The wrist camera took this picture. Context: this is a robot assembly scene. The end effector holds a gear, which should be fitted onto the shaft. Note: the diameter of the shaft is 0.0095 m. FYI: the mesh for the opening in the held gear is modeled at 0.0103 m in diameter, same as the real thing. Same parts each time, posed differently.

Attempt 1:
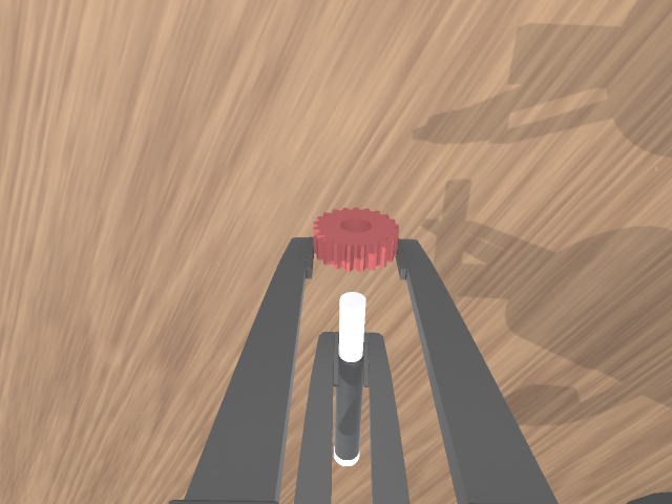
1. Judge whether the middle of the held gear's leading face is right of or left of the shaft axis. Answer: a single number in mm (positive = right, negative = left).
0

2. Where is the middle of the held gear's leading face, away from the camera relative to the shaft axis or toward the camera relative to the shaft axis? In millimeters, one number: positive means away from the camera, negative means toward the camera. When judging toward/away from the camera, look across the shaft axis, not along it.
0

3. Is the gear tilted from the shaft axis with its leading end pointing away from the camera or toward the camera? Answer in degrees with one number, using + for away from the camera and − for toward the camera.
0

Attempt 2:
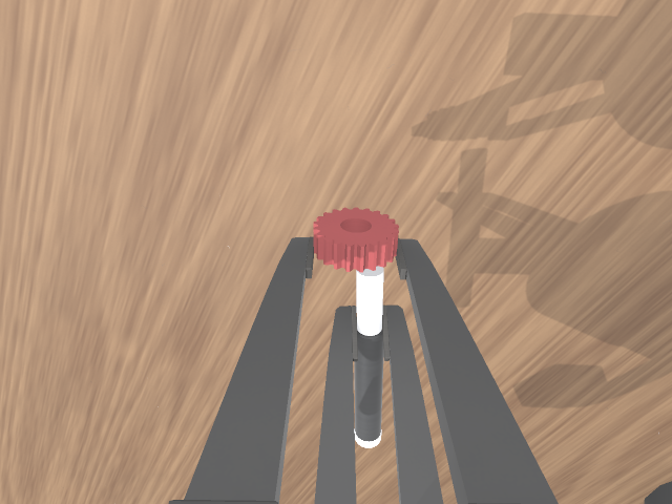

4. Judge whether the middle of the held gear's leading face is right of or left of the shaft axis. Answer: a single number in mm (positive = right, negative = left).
-5

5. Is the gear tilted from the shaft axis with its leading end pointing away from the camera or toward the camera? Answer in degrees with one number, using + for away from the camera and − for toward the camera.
0

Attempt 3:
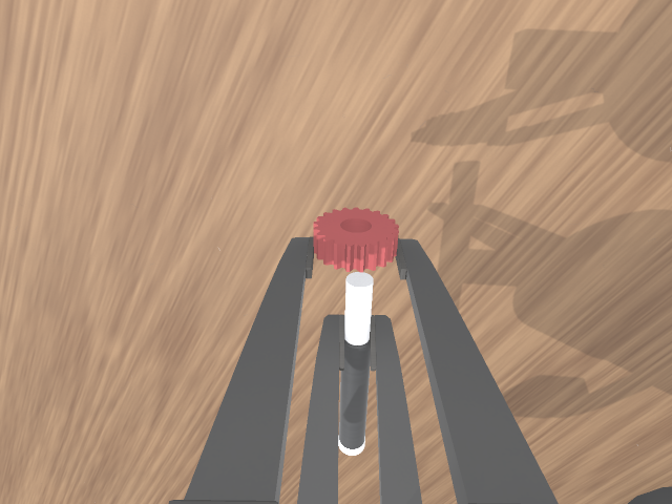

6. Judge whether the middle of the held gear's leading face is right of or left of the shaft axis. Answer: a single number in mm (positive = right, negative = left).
-2

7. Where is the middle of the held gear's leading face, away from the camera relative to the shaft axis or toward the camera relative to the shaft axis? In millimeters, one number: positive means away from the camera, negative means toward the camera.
+1

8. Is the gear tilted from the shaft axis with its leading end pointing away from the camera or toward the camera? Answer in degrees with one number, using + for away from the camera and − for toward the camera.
0

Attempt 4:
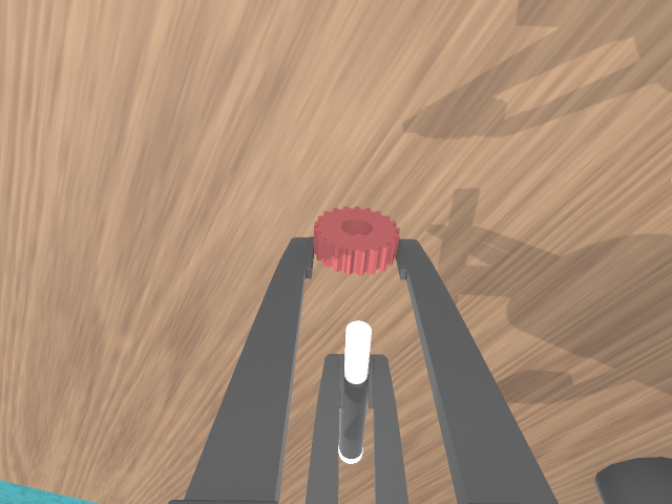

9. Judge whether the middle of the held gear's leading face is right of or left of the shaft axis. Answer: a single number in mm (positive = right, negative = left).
-3

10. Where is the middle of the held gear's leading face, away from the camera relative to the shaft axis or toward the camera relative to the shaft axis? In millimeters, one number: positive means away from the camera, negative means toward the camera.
+8

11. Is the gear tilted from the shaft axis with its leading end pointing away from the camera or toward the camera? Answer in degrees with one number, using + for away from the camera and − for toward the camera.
-4

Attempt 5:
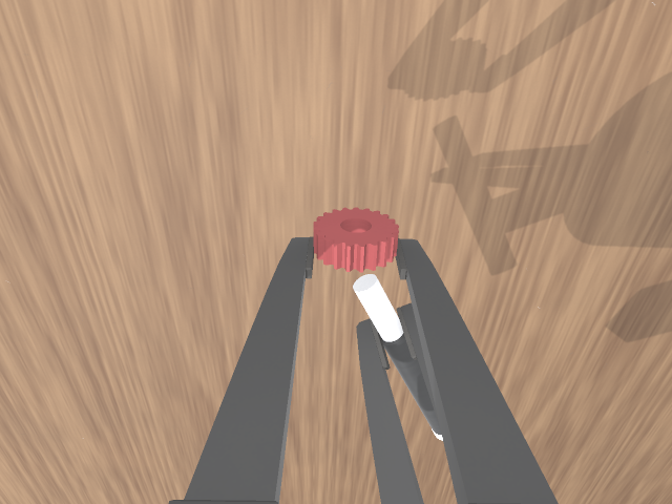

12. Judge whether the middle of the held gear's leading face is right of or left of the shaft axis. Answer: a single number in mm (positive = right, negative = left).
+3

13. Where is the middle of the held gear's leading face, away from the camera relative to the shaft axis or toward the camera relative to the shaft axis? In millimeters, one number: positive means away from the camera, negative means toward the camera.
-4

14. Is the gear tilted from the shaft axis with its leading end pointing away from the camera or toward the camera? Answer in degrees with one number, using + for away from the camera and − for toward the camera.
+7
